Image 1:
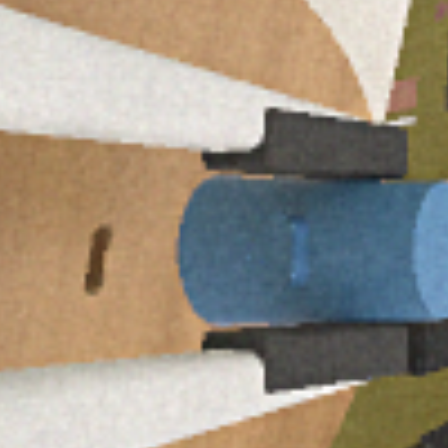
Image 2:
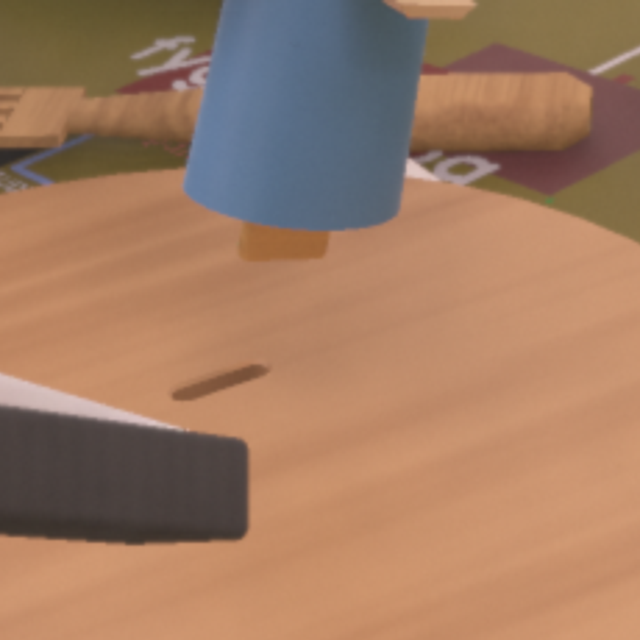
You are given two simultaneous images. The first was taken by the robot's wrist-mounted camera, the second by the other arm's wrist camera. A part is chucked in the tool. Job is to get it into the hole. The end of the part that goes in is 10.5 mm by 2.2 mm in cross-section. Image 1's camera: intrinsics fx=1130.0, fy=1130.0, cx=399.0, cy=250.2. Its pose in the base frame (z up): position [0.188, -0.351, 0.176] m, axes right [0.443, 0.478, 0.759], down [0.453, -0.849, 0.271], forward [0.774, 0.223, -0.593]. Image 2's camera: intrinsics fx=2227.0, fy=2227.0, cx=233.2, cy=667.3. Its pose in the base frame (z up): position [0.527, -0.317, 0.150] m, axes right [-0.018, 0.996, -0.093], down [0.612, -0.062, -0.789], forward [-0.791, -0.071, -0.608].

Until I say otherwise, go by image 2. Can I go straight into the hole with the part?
Not yet. Swing the part's back end 15.0° to the left and 5.2° nearer to the camera, pivoting on its leading end. Move the part 0.8 cm to the left and 0.3 cm further from the camera. Then push it straight in.
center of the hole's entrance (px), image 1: (98, 260)
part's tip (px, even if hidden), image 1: (191, 250)
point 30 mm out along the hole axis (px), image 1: (217, 314)
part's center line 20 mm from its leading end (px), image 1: (283, 250)
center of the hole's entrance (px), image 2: (220, 380)
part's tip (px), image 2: (281, 256)
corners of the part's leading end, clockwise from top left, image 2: (235, 253), (316, 251), (325, 258), (244, 261)
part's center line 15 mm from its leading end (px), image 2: (307, 118)
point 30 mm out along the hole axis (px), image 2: (191, 125)
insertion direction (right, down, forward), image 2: [0.09, 0.79, 0.61]
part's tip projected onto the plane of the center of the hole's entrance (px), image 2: (292, 385)
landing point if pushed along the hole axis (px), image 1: (132, 225)
